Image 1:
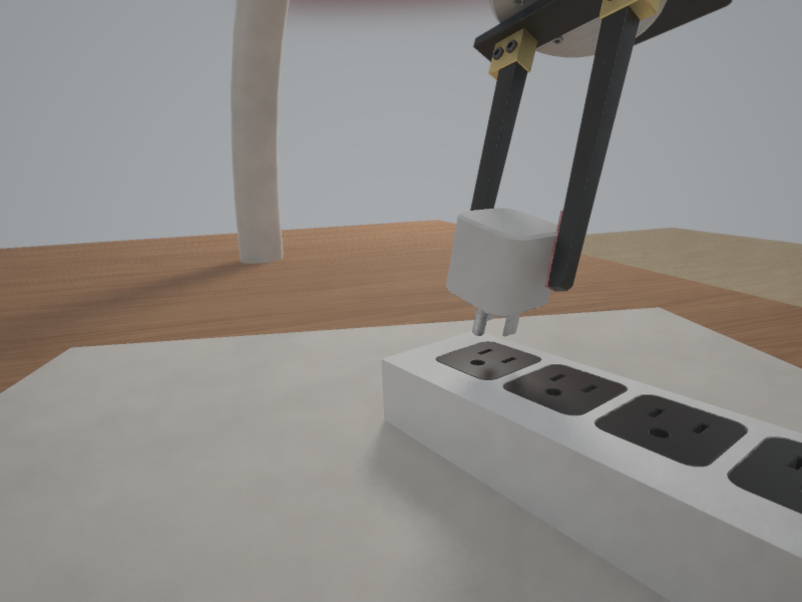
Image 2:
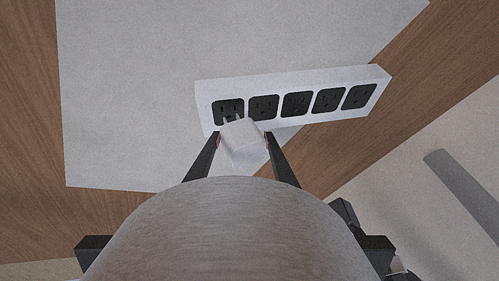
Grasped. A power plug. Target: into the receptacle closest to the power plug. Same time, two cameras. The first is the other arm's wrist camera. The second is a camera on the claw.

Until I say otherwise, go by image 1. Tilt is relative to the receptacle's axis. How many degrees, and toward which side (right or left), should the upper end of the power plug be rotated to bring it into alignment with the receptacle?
10.1° to the left
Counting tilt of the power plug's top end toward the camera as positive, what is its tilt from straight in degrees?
8.9°
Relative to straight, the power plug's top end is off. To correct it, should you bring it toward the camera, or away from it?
away
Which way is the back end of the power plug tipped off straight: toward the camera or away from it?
The back end is tipped toward the camera.
